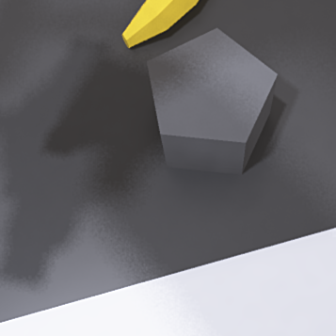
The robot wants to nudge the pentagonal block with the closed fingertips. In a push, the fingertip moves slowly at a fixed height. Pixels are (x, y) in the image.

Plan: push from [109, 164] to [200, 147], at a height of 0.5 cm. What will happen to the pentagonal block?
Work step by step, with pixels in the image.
In the image, it goes mostly right.
The center of mass is at [209, 106]. Projected to the push's height, it's at [210, 120].
The push's line passes below the center of mass.
Pushing right, below the center of mass, turns it counterclockwise.
Answer: It slides, and turns counterclockwise by about 25° (seen from above).
